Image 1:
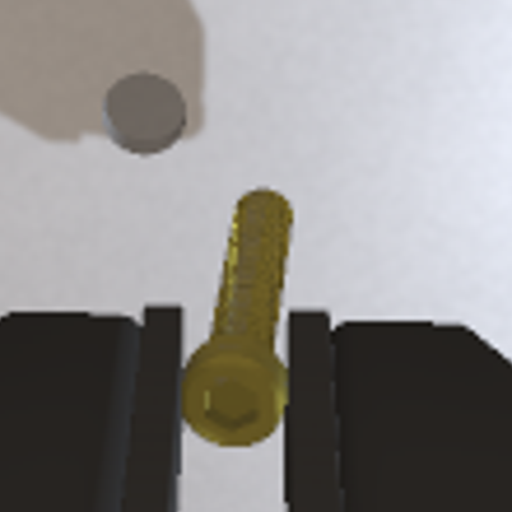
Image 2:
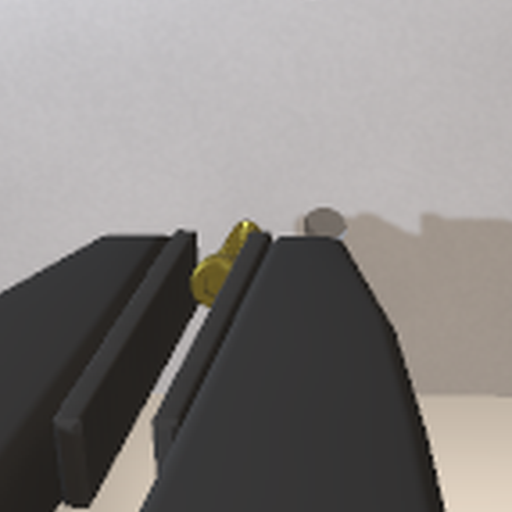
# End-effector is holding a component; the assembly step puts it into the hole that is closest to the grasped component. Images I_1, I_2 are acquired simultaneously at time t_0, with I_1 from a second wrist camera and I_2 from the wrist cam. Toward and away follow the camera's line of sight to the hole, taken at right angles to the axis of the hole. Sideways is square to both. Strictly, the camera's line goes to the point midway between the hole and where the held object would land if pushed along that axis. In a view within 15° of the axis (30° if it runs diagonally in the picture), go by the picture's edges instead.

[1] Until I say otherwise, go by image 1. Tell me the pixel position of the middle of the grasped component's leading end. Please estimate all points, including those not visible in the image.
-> (263, 214)

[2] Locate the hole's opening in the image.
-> (144, 114)

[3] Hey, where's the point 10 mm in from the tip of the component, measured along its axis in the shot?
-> (247, 312)

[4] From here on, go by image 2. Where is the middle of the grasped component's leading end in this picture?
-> (247, 234)

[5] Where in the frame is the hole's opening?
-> (325, 227)

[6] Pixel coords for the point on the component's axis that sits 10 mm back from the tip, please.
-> (232, 260)

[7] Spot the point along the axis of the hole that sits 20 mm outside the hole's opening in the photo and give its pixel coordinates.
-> (291, 310)

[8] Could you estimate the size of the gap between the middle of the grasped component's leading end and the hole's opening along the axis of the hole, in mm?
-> 8.3

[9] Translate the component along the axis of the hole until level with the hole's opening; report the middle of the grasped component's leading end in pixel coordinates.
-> (263, 203)

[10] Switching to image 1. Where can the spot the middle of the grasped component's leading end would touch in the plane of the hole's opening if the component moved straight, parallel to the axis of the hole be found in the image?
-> (263, 164)

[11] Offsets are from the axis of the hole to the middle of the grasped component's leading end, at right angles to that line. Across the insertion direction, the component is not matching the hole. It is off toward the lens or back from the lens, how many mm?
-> Back from the lens, 2.3 mm.

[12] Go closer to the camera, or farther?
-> Closer.

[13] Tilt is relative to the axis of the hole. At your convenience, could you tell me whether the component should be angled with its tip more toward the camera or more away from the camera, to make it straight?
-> Away

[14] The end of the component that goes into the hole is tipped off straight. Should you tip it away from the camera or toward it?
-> away

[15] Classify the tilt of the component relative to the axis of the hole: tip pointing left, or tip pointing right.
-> right

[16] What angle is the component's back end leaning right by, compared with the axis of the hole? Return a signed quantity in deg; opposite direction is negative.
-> -3.9

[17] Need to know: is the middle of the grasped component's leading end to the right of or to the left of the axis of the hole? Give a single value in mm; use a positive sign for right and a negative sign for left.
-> 6.4

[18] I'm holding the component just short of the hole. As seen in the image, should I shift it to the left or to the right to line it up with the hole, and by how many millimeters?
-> To the left, 6.4 mm
